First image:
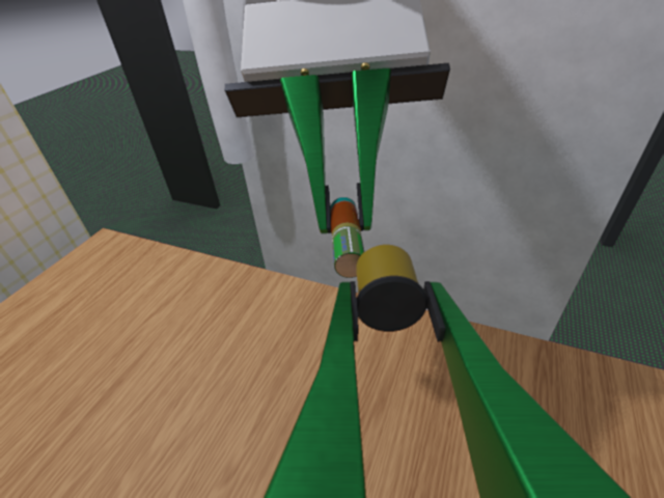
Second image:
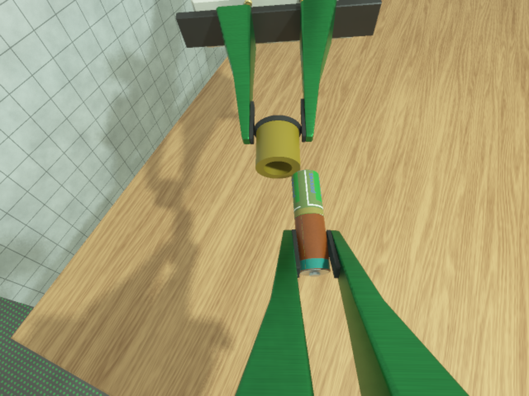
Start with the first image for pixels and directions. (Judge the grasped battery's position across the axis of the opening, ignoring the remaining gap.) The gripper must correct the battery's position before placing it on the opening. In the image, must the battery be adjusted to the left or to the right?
To the right

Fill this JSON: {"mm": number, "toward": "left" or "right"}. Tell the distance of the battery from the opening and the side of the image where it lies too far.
{"mm": 14.1, "toward": "left"}

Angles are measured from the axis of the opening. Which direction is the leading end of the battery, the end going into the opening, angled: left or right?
right

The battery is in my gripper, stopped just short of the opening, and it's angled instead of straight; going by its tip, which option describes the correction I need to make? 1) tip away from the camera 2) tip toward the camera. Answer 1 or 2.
2
